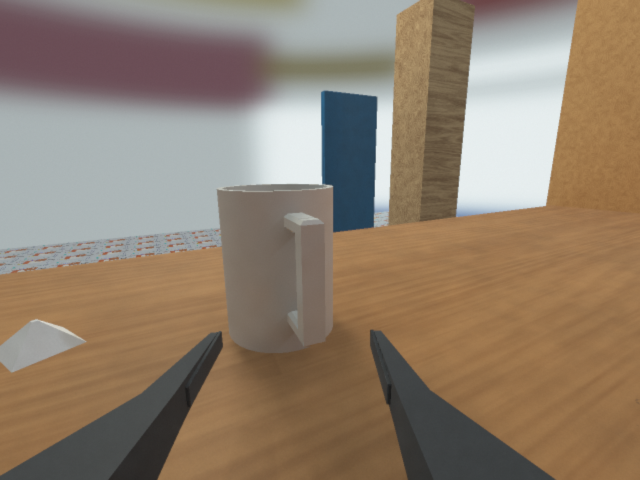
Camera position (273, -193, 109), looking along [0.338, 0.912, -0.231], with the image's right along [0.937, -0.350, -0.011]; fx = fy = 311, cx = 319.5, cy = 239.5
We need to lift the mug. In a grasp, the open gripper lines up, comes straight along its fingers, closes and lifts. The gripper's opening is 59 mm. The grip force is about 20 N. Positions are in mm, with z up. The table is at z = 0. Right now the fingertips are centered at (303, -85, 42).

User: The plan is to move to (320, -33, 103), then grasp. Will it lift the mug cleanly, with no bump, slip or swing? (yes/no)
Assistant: no

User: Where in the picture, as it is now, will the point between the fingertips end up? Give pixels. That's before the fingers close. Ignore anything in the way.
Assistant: (295, 177)

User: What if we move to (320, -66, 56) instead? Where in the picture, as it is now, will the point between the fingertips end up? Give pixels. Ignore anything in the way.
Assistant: (319, 282)

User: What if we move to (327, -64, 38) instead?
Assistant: (331, 315)

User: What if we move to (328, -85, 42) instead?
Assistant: (352, 326)

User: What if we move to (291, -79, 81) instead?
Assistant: (257, 244)
